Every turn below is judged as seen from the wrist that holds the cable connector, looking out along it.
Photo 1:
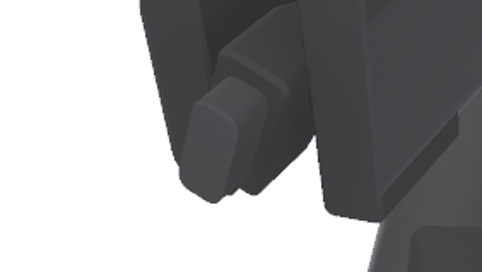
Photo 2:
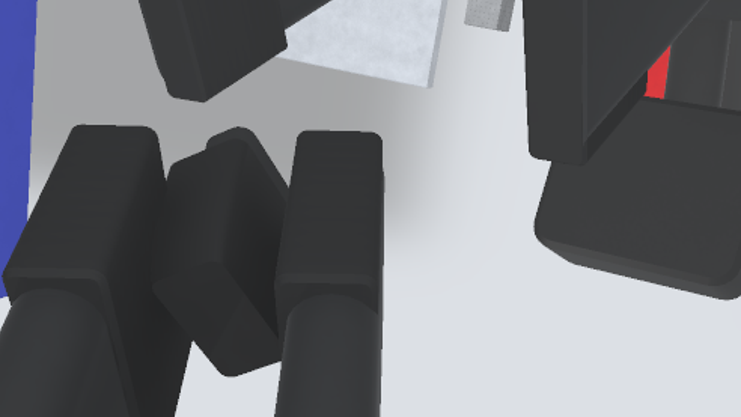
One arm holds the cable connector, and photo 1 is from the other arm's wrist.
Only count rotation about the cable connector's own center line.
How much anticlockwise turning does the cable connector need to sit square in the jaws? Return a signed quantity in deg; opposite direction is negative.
-25.7
